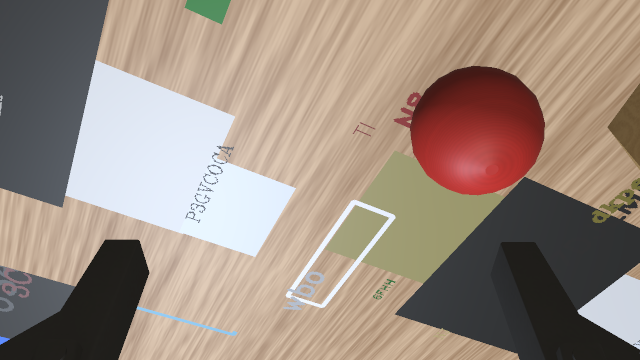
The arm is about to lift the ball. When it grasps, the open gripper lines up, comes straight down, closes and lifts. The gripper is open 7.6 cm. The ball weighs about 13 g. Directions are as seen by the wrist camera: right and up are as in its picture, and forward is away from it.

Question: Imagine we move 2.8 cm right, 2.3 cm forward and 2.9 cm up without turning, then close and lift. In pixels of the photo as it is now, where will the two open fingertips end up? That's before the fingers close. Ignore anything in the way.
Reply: (280, 133) and (569, 135)

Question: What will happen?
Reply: It's held firmly, and lifts cleanly.
